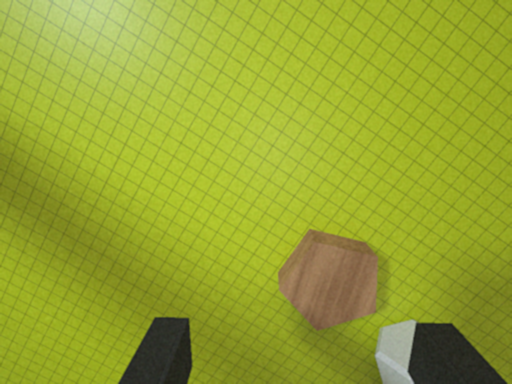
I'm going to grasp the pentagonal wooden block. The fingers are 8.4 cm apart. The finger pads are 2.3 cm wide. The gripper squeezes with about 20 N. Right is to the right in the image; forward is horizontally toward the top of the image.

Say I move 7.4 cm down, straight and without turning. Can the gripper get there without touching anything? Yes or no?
No

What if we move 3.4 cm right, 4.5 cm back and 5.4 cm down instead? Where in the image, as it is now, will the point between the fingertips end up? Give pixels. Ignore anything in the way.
(340, 336)

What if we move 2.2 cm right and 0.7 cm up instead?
(363, 361)

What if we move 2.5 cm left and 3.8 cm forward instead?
(232, 254)

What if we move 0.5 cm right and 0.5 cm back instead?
(311, 354)
